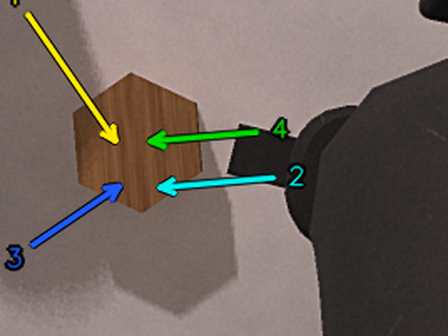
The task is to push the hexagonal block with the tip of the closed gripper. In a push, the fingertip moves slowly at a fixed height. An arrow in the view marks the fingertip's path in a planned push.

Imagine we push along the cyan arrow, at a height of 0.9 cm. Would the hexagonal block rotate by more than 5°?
Yes
